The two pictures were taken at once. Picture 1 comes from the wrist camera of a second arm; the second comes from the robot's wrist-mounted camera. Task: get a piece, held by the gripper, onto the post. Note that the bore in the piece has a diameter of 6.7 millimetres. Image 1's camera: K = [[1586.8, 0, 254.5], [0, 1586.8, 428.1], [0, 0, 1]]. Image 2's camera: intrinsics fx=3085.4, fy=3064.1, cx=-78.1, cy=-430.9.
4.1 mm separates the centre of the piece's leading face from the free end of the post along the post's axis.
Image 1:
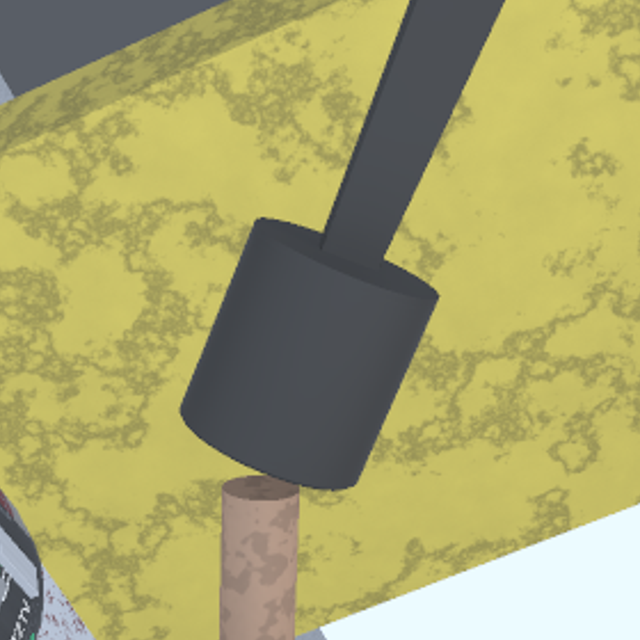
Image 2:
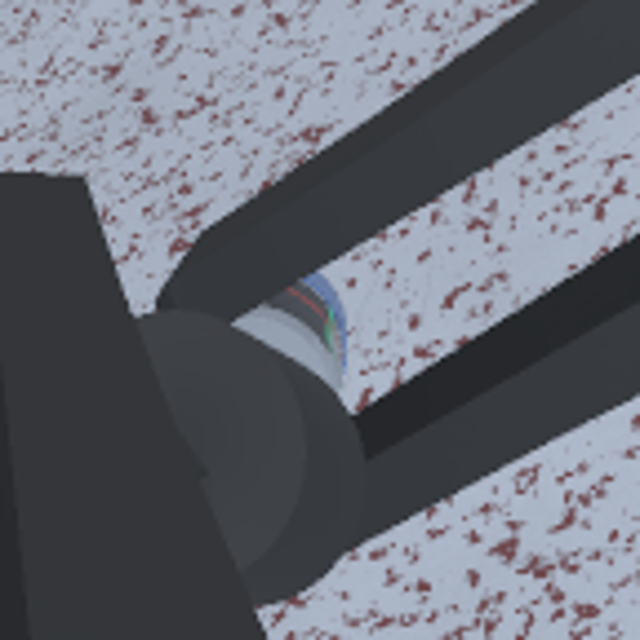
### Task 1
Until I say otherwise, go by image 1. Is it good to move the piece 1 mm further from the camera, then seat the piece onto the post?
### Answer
Not yet. Tilt the piece's back end 20 degrees to the left, pivoting on its leading end. Then make that move, and push it straight on.
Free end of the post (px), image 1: x=260, y=487
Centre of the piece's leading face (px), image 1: x=267, y=446
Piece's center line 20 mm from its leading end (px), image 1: x=363, y=220
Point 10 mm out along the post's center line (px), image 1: x=264, y=371
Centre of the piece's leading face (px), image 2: x=242, y=476
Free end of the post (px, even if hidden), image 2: x=231, y=480
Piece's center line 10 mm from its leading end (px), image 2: x=201, y=460
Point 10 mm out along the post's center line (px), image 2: x=222, y=516
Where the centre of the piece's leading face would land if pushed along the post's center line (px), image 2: x=245, y=462
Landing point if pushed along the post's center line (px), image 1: x=266, y=493

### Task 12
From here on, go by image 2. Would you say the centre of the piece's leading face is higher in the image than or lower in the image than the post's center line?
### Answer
Higher

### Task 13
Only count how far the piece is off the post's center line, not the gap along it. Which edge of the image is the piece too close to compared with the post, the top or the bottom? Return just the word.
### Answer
top
